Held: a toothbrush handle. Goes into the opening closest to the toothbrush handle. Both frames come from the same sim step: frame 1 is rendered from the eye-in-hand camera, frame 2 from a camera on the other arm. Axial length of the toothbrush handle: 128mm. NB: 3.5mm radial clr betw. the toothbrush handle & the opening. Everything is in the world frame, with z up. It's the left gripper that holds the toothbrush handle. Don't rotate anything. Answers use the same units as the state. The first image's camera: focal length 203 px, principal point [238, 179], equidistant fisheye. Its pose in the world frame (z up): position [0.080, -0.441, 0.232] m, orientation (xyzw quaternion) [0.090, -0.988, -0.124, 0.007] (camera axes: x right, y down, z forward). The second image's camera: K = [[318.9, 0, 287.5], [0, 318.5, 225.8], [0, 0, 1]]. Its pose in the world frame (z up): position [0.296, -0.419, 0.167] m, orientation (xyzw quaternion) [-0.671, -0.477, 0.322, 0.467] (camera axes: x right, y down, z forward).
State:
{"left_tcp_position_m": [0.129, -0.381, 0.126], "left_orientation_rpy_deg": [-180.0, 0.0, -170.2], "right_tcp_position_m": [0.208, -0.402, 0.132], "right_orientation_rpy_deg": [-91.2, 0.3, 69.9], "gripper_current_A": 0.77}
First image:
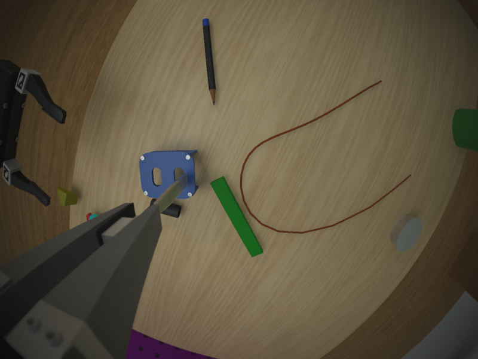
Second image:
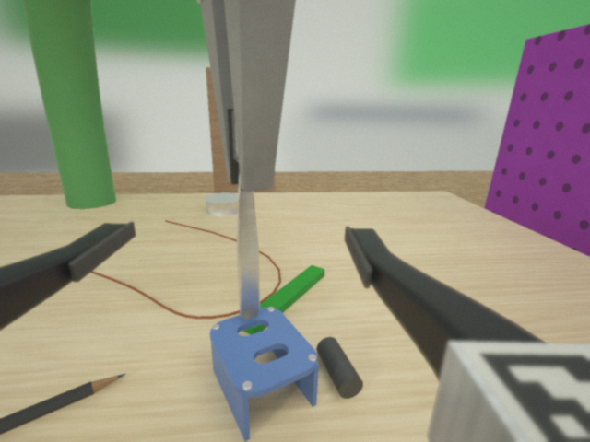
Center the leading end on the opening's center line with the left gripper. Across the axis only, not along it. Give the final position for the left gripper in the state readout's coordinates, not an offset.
[0.137, -0.381, 0.126]

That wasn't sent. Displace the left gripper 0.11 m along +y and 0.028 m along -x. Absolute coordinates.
[0.101, -0.271, 0.126]
